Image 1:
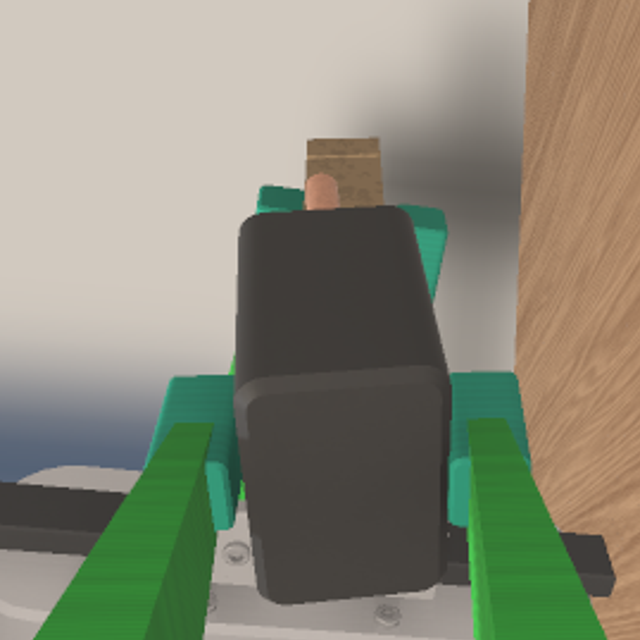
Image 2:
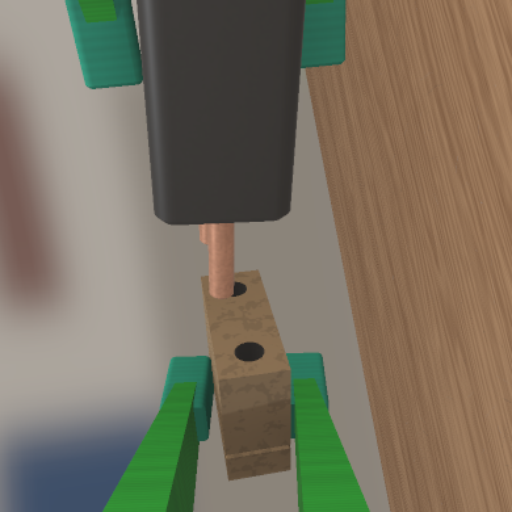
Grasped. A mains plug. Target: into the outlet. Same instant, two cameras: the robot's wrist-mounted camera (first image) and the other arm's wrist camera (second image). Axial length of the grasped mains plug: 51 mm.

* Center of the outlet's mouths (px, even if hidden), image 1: (347, 302)
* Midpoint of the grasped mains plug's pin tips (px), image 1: (324, 245)
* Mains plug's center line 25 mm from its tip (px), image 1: (335, 351)
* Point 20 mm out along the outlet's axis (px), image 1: (348, 383)
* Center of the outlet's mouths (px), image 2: (241, 318)
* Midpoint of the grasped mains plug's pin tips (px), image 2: (215, 265)
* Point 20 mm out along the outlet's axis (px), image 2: (234, 217)
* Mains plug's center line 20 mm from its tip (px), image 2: (214, 166)
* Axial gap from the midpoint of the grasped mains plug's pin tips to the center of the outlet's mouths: 3.9 mm
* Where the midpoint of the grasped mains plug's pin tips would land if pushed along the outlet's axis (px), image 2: (217, 282)
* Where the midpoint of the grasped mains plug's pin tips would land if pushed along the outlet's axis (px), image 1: (324, 231)
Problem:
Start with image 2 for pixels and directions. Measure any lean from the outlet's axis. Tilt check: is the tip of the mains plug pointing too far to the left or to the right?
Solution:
left
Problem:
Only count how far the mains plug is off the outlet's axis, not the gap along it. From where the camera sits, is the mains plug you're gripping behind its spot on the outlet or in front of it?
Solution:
Behind
